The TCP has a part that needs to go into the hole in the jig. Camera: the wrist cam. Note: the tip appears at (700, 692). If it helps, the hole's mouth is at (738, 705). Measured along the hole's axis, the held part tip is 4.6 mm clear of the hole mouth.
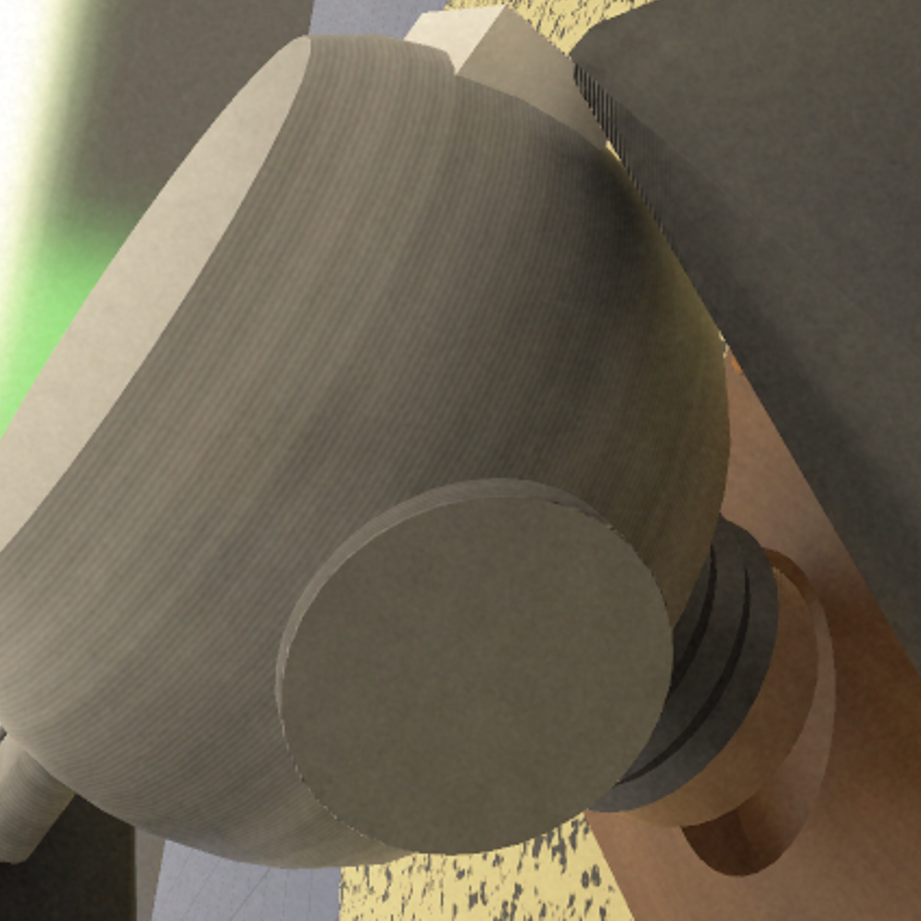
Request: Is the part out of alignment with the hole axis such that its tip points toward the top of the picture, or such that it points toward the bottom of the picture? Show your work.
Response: Tip at (700, 692)
50 mm back along its center line: (210, 374)
If it were straight, that would be at (111, 574)
The difference has a component of 200.5 px toward the top of the picture
At about 13.35 px/mm, that's 200.5 / 13.35 = 15.0 mm
Its rear end leans asin(15.0 / 50) = 17° that way, so its tip points toward the bottom of the picture
Answer: Down
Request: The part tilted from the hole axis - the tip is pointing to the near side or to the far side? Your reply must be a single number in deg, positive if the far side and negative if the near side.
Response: 15
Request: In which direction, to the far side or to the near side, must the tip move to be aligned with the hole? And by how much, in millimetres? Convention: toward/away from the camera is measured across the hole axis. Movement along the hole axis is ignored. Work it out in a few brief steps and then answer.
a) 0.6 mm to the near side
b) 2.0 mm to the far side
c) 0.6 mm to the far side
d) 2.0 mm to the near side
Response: Tip at (700, 692), hole at (738, 705)
Gap along the axis ≈ 4.6 mm
Pushed straight in, it lands at (751, 703)
Its miss has a component of 12.4 px to the near side
Scale that way ≈ 6.22 px/mm
Offset = 12.4 / 6.22 = 2.0 mm
Answer: b
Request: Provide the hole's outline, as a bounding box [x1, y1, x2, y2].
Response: [663, 547, 835, 876]
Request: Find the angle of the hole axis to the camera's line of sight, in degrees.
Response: 61°
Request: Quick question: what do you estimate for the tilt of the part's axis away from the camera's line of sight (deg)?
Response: 50°
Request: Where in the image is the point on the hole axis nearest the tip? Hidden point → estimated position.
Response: (688, 695)
